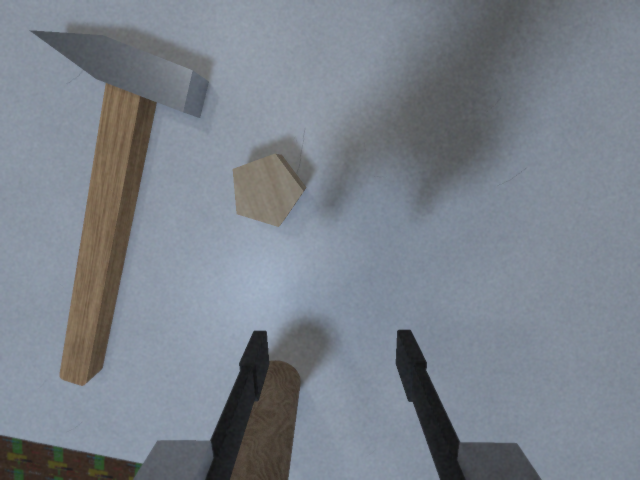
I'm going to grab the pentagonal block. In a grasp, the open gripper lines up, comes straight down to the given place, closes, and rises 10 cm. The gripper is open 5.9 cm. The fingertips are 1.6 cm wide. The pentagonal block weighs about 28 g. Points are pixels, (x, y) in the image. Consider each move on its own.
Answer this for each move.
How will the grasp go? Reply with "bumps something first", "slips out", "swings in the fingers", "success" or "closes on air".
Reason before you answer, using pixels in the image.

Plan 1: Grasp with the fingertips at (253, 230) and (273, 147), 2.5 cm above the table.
Way in: clear.
The fingers overlap it by 0.4 cm from their tips.
Width at the pads: 4.6 cm
Once gripped, the pads press on it head-on.
Weight: about 28 g
Center of mass: (269, 189), 0.3 cm horizontally from the middle of where it's gripped
The pads can hold that.
Answer: success

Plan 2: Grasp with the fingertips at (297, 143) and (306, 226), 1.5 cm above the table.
Way in: clear.
The fingers overlap it by 1.4 cm from their tips.
They meet a corner or a slope.
That's too steep for friction to hold.
Answer: slips out
